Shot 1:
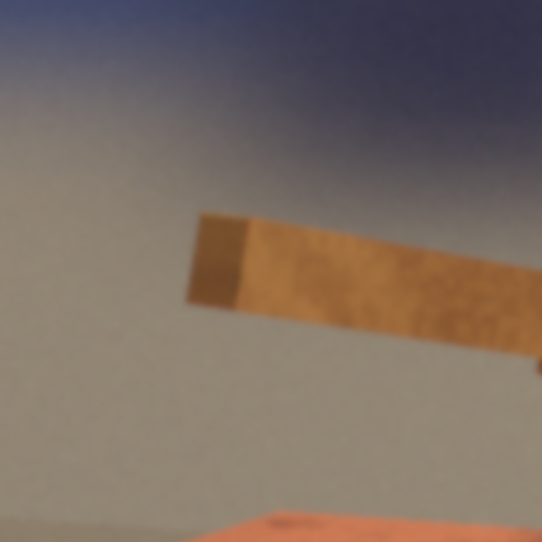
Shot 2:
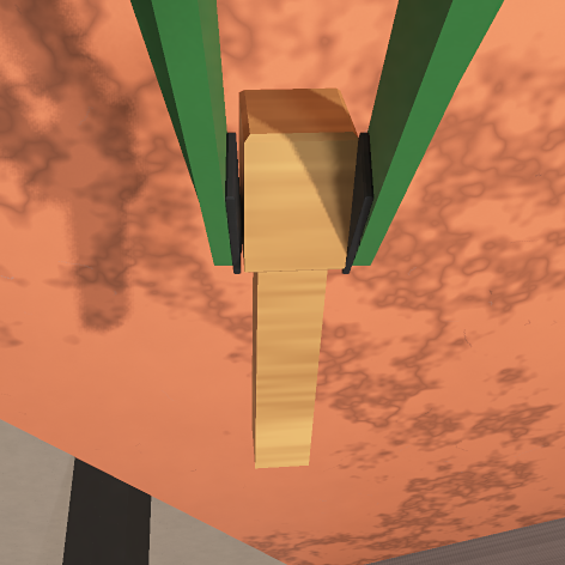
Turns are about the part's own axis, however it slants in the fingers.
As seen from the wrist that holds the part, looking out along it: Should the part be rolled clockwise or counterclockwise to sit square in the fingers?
Clockwise
